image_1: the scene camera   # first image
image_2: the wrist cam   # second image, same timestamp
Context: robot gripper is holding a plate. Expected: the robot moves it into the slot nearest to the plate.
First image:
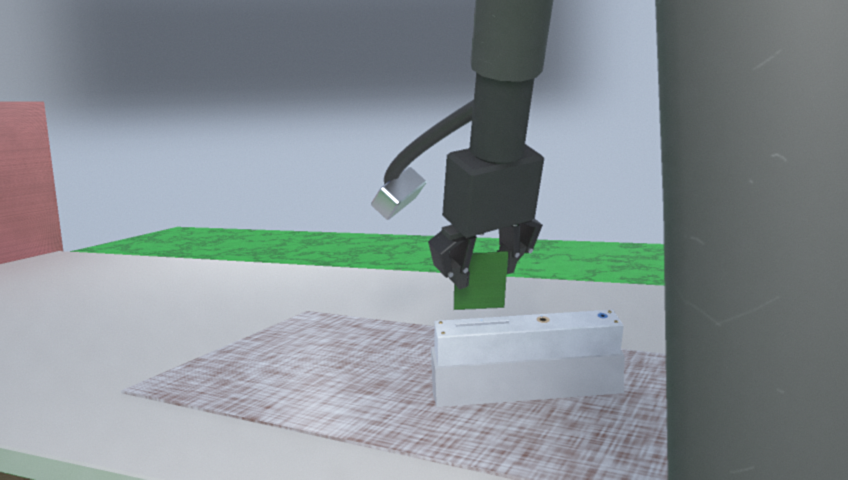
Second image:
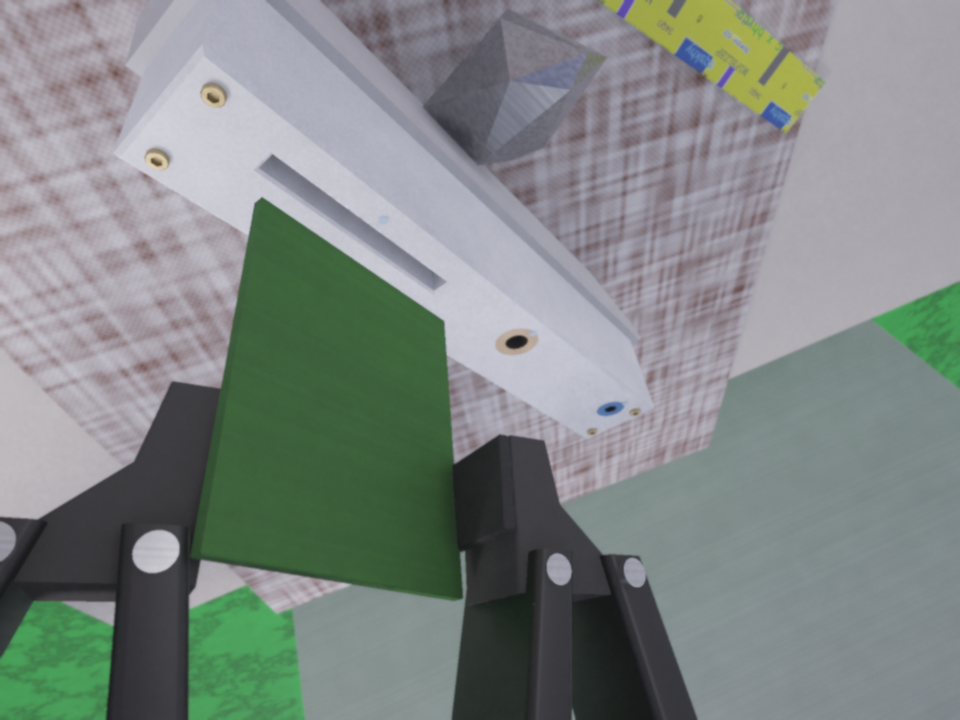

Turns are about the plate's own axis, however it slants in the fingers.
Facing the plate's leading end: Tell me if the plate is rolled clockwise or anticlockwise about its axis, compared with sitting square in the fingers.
anticlockwise
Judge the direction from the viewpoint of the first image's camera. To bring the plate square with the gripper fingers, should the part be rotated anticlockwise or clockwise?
anticlockwise
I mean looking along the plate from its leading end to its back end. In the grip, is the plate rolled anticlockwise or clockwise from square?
anticlockwise
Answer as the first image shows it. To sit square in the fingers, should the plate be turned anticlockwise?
yes
